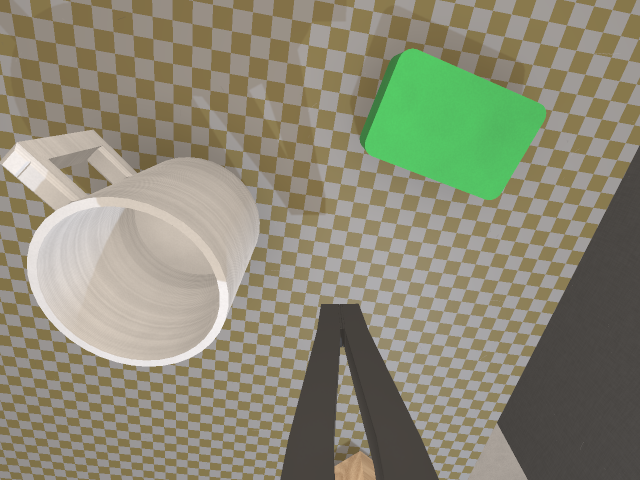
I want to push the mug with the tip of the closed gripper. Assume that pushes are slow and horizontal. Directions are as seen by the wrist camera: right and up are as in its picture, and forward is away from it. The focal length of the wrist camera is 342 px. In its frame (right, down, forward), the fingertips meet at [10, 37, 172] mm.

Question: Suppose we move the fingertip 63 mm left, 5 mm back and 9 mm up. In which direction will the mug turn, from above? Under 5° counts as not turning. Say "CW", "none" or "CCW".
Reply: CW

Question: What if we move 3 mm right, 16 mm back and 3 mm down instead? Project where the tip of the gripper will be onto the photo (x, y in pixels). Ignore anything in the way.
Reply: [348, 327]

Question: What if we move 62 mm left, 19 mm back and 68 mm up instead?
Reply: [204, 170]

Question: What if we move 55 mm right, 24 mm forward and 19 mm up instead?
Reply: [434, 271]

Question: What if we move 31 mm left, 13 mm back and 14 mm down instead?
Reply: [274, 350]
